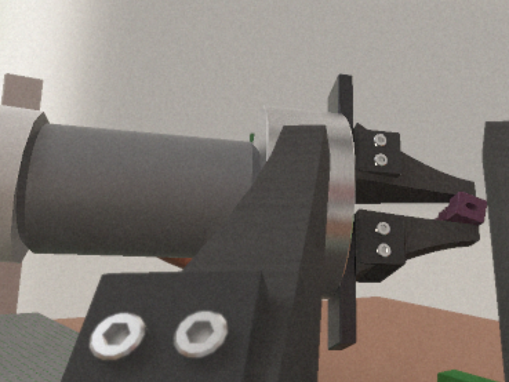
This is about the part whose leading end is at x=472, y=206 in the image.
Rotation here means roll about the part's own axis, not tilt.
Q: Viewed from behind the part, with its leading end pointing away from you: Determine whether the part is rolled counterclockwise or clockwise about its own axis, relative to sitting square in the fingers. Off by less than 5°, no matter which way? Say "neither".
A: Counterclockwise

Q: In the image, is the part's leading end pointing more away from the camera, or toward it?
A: Toward

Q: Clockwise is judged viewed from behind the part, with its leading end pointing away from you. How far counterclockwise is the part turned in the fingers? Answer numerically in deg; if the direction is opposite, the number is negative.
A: 15.6

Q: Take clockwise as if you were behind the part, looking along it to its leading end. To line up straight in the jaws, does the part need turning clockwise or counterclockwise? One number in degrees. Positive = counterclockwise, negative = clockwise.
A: -15.6
